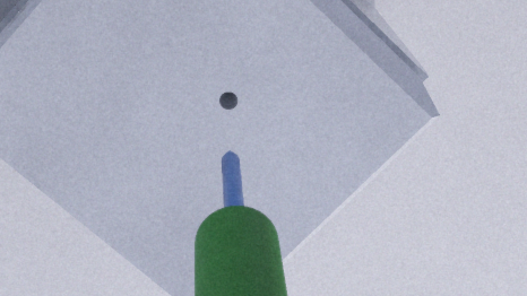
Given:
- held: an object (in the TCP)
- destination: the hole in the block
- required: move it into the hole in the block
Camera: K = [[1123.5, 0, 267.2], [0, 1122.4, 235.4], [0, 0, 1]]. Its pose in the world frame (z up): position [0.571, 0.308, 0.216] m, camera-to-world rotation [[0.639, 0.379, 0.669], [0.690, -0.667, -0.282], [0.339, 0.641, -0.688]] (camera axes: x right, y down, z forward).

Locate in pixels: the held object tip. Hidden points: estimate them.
(229, 151)

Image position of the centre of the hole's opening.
(228, 100)

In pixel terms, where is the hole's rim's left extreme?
(219, 100)

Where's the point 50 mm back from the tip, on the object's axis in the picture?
(240, 288)

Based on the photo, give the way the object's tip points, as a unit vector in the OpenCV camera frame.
[-0.06, -0.41, 0.91]

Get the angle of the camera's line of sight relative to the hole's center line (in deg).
17.6°

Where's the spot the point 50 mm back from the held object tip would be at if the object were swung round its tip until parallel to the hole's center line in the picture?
(228, 288)

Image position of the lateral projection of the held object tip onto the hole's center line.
(228, 148)

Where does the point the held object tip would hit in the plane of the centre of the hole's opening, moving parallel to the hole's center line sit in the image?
(230, 103)

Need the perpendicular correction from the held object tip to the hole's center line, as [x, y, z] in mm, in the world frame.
[-0.5, 0.2, -0.3]

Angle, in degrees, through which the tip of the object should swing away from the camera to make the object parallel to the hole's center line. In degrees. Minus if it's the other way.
-0.1

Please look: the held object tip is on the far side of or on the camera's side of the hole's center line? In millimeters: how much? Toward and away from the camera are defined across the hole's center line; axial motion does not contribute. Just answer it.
Far side, 1 mm

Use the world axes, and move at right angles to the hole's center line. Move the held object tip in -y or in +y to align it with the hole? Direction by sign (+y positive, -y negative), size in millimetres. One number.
0

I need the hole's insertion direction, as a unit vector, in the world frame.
[0.43, 0.00, -0.90]

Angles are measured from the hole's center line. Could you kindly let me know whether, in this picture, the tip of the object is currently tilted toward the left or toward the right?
The tip is tilted toward the left.
